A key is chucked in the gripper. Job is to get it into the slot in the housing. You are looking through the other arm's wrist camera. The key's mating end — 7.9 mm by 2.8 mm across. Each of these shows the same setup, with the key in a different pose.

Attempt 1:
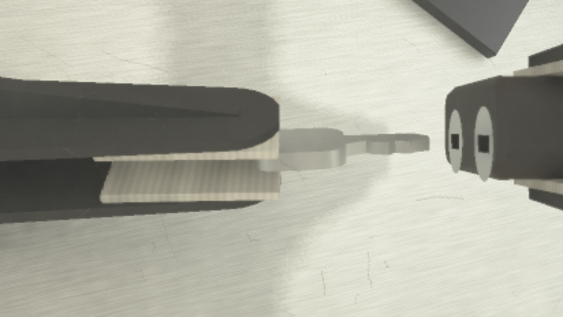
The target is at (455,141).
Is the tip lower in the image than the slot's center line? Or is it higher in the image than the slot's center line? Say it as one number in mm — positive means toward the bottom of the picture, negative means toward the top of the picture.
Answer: 0
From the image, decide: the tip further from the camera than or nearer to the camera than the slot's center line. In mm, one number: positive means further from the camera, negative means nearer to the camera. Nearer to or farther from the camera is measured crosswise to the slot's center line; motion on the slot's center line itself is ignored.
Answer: +1
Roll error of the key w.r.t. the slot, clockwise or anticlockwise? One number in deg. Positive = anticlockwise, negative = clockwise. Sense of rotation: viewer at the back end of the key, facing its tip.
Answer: -14
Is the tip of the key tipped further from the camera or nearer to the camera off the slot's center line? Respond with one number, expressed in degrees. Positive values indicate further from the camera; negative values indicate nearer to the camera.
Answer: 0
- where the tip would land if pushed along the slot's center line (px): (454,142)

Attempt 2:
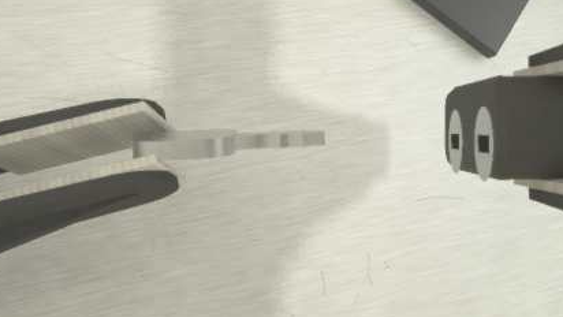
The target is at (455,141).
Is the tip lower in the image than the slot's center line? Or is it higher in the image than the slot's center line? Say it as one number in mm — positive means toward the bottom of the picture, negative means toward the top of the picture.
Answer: -1
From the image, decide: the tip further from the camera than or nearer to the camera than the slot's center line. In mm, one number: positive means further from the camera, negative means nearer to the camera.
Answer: -2
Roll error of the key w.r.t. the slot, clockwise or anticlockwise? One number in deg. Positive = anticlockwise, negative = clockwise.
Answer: -6
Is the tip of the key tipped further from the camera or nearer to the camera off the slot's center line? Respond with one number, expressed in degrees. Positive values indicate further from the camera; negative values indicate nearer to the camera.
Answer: 0
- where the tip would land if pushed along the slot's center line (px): (457,136)

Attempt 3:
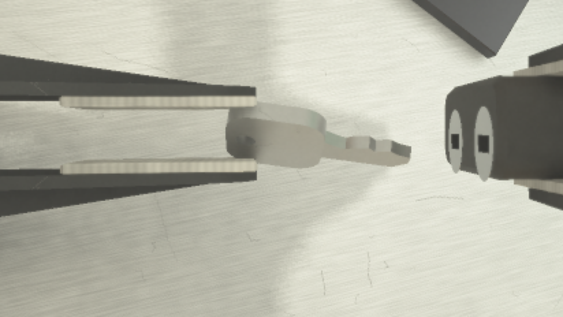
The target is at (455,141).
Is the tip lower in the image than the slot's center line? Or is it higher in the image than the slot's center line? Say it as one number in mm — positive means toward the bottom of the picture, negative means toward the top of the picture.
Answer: +3
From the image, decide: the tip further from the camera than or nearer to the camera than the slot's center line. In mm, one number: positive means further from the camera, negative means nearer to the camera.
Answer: -4
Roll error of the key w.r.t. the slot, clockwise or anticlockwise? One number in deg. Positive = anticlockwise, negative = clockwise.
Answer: +29
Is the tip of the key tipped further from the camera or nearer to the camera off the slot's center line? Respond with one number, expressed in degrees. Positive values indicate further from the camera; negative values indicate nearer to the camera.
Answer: +1
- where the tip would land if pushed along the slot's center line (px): (459,154)

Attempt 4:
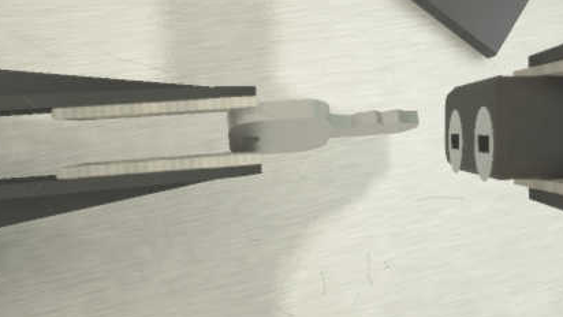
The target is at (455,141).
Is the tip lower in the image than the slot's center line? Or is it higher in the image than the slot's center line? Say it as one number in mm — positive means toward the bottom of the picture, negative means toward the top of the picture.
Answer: -5
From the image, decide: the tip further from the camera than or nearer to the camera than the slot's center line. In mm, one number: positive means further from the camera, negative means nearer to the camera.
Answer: -8
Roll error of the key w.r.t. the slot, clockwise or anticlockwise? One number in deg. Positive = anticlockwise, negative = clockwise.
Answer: +20
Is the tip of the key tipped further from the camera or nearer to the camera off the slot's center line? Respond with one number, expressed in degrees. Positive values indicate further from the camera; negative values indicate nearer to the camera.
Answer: +5
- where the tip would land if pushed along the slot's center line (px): (463,119)

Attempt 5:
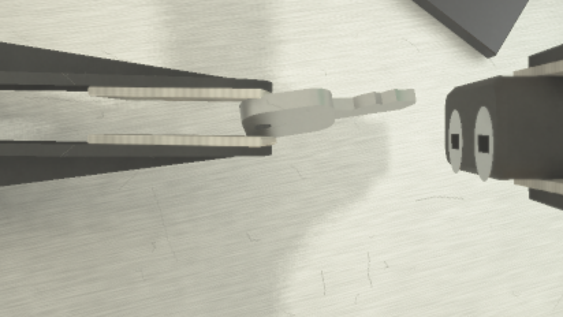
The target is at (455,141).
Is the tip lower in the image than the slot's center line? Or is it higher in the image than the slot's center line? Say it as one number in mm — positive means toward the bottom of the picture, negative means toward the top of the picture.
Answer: -10
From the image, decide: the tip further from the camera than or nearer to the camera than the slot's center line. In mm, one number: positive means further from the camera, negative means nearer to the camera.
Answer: +5
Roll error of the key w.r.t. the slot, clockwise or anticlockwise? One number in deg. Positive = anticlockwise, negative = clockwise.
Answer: +16
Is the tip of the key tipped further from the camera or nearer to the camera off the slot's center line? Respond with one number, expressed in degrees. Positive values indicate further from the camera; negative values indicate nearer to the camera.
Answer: 0
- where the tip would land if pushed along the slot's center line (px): (450,96)

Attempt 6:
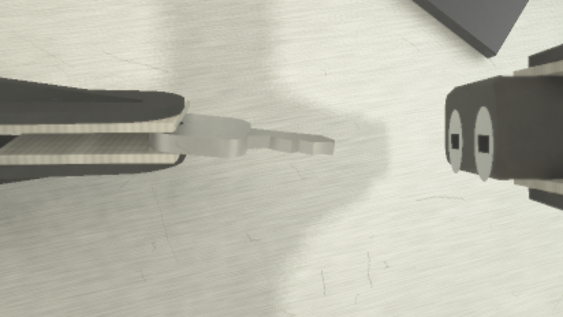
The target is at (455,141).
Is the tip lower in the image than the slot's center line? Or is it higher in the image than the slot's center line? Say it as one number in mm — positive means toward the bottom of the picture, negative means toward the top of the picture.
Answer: +1
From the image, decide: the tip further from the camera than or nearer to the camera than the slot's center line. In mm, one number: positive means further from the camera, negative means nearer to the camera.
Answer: +3
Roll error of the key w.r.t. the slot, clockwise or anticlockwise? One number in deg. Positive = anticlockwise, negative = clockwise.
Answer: -14
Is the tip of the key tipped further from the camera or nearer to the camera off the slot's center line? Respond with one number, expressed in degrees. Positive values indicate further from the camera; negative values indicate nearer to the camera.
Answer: 0
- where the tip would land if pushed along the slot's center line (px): (452,146)

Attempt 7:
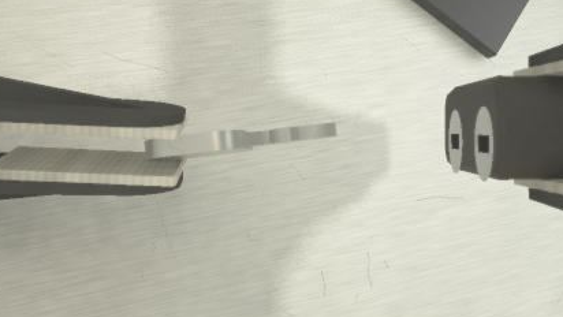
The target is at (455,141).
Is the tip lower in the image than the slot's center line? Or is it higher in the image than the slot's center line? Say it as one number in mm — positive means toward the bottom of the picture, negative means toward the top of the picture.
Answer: -3
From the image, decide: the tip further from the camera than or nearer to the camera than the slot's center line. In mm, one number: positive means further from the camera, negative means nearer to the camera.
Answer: -4
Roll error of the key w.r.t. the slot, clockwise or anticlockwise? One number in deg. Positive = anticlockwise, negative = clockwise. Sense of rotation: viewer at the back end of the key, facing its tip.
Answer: +4
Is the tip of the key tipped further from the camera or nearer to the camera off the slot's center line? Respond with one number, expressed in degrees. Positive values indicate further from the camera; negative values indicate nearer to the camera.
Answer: -6
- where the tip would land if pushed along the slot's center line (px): (459,128)

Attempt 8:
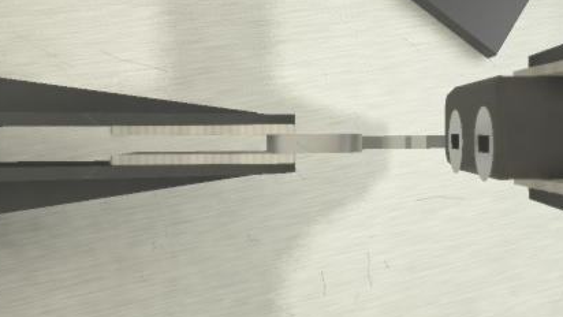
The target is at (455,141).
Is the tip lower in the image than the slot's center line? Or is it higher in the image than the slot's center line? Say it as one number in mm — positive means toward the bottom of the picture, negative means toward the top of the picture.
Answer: 0
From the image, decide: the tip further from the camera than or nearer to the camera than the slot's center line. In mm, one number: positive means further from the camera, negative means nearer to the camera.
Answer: 0
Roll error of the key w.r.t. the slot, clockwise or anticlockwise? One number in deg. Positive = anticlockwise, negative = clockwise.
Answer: 0
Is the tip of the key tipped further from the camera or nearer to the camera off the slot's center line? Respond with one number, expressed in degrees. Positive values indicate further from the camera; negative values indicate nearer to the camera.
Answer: 0
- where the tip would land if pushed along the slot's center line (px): (455,141)
